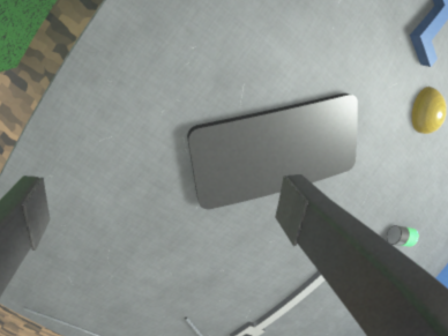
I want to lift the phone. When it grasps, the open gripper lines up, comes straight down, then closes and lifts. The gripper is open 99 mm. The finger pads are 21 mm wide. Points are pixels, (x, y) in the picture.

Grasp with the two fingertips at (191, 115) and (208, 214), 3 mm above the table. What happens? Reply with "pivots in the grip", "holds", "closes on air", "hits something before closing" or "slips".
holds
